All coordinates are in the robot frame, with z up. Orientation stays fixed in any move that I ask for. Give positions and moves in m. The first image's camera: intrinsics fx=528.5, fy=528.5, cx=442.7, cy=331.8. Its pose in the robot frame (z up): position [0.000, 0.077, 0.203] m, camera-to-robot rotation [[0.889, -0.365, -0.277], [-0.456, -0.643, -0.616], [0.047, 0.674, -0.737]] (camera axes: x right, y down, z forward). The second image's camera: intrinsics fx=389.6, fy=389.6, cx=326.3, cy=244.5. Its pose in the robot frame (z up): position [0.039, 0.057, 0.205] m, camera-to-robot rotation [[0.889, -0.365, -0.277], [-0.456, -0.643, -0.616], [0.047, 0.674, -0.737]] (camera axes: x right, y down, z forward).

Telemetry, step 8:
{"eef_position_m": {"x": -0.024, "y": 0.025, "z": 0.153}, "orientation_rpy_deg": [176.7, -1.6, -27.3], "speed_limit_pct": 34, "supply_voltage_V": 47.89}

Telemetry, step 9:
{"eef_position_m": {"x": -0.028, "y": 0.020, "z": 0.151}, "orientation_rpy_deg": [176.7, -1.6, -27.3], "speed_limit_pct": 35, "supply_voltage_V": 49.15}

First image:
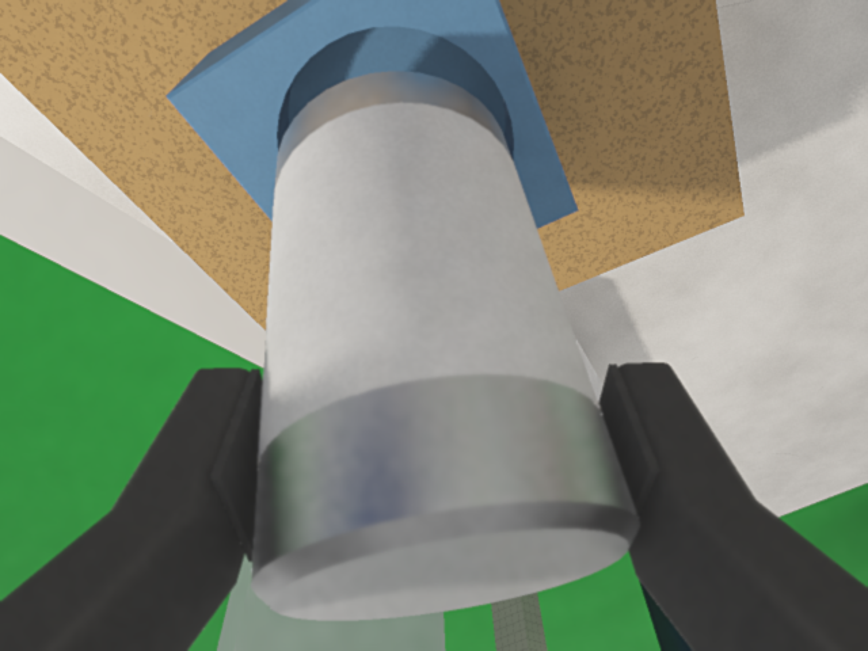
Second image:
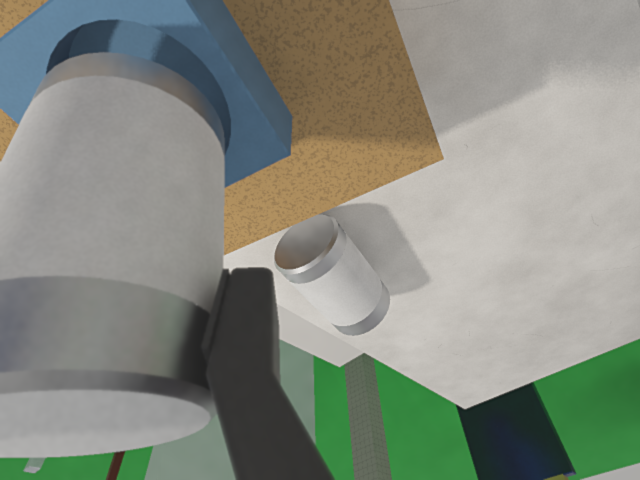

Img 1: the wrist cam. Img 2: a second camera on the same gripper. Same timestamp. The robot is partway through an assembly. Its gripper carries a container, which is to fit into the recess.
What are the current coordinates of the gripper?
{"x": -0.028, "y": 0.020, "z": 0.151}

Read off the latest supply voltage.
49.15 V

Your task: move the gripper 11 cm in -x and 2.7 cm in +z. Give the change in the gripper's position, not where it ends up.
{"x": -0.110, "y": 0.000, "z": 0.027}
